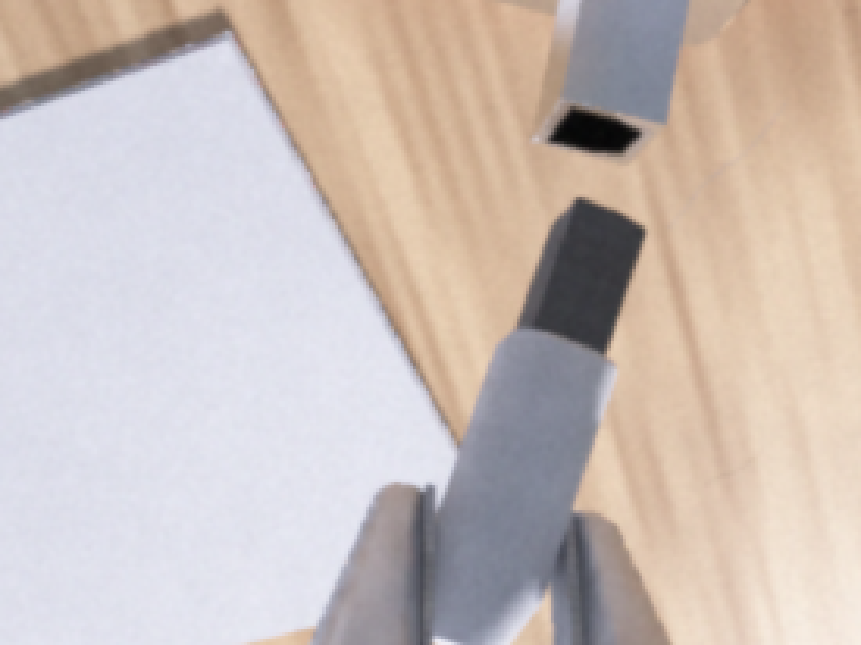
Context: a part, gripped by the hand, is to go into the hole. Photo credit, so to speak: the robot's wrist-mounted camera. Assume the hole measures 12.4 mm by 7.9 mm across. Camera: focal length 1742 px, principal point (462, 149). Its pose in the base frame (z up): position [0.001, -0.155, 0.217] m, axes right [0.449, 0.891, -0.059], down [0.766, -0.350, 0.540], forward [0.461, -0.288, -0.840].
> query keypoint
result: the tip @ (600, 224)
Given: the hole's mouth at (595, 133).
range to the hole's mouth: 17.4 cm
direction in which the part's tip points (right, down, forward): [0.33, -0.89, 0.30]
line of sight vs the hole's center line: 71°
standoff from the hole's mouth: 9 mm
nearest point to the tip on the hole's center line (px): (578, 220)
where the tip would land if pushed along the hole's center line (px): (617, 137)
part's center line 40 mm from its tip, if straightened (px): (519, 640)
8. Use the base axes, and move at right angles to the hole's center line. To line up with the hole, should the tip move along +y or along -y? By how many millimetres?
-y, 2 mm
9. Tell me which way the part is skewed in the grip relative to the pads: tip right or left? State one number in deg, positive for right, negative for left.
12
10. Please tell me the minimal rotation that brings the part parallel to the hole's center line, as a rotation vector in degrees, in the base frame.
[-4, 4, 5]
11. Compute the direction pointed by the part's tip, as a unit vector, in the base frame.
[-0.40, 0.52, -0.76]
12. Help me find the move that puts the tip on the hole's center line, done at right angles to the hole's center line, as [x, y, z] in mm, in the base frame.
[-1.0, -1.9, -0.4]
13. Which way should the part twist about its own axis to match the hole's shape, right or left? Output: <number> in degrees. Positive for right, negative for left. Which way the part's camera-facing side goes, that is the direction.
0
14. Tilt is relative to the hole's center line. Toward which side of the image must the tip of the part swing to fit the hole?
Left
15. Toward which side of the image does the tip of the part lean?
Right
